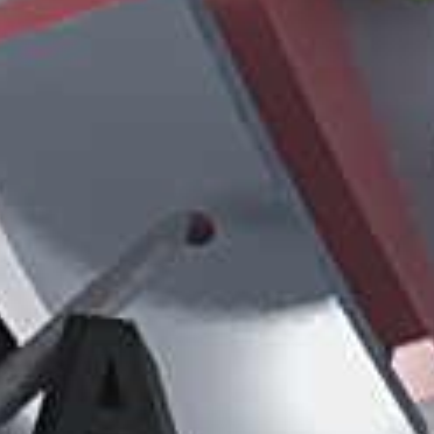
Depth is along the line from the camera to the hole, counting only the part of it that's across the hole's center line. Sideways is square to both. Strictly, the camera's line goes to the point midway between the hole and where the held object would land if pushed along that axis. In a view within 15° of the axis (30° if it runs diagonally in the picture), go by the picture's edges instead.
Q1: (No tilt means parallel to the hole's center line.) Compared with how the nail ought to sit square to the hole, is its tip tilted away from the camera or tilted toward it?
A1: Toward it
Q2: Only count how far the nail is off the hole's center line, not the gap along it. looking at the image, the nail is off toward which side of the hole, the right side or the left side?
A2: the left side
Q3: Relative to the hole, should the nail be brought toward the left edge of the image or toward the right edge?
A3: It should be brought toward the right edge.
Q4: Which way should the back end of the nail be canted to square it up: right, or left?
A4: It should be canted right.
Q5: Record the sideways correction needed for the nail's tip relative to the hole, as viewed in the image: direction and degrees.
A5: Left, 8.8°
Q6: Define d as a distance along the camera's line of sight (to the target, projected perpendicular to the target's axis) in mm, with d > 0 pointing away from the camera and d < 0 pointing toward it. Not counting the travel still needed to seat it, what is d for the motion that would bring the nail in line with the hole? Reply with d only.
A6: 2.3
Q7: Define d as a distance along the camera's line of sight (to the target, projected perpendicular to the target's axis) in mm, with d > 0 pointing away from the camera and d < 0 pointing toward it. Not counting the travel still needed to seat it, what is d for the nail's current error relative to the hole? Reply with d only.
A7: -2.3
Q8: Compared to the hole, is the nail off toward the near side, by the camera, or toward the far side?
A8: Toward the near side, 2.3 mm.
